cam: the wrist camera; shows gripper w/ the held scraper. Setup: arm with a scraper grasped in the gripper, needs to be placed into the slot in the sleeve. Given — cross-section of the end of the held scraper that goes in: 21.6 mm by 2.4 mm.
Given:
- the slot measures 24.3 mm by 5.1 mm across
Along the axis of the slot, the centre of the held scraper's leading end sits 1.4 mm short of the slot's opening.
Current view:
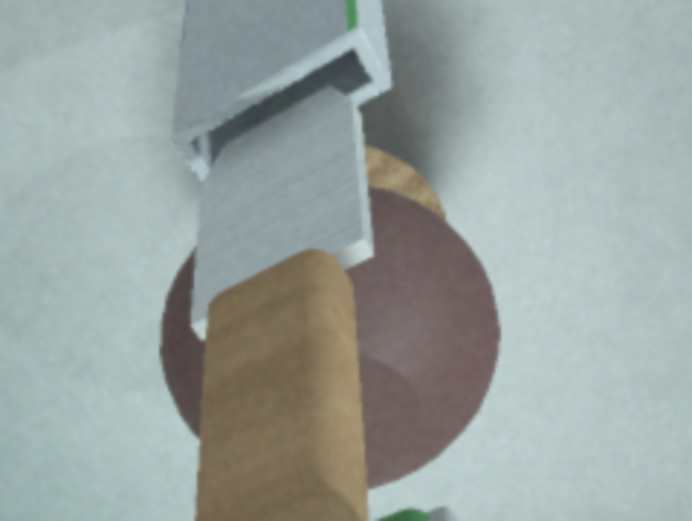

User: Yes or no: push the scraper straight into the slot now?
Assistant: Yes. It's lined up and straight, so push it straight in.

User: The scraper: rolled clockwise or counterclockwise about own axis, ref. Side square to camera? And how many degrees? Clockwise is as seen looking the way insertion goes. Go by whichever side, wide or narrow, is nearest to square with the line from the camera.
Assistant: 30 degrees counterclockwise

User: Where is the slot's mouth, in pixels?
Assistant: [279, 113]

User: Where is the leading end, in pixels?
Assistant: [279, 118]

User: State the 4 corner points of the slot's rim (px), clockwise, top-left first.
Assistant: [189, 142], [353, 48], [372, 82], [210, 172]

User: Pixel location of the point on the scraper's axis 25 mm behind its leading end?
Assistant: [279, 225]

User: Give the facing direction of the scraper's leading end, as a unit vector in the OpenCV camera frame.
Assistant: [0.04, -0.73, 0.69]

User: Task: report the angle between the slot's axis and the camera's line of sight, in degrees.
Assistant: 28

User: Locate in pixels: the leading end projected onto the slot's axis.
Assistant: [279, 118]

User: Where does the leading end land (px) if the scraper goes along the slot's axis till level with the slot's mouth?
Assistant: [279, 113]
